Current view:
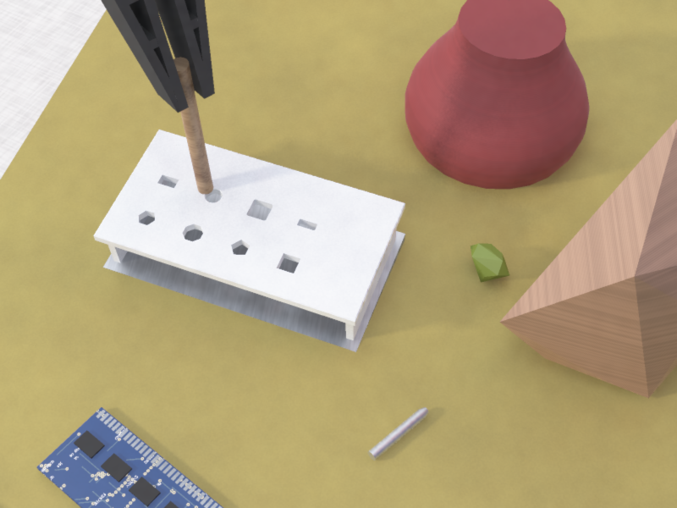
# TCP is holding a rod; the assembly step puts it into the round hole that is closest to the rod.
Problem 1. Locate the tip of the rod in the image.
[205, 188]
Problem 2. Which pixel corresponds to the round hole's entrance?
[213, 195]
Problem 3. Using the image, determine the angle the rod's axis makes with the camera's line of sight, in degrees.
37.5°
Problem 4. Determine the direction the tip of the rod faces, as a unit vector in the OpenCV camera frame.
[0.01, 0.54, 0.84]
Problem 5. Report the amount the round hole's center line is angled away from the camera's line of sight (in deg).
36.8°
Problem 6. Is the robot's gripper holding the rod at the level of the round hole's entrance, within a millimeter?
Yes
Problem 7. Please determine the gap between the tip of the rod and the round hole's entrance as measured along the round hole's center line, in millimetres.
0.2 mm
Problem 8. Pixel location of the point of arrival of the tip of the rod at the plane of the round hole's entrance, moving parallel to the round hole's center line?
[205, 188]
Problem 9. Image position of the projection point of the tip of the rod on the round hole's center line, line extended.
[213, 195]
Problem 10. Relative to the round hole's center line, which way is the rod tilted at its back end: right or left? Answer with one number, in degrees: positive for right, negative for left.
0.0
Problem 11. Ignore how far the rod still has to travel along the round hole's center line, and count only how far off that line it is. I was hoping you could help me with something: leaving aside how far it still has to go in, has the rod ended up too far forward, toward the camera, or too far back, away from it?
back
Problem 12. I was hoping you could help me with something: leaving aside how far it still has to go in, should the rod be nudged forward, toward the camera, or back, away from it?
forward
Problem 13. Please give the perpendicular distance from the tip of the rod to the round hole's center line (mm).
5.0 mm
